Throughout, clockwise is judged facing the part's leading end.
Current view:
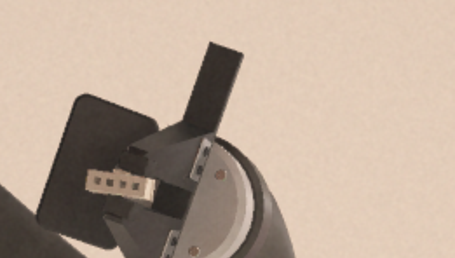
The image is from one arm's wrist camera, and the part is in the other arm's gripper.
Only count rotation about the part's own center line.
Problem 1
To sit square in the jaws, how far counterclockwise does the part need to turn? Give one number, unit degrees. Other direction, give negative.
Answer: -12
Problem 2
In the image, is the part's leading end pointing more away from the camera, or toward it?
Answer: toward
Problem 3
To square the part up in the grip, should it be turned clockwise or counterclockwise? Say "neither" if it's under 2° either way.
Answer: clockwise
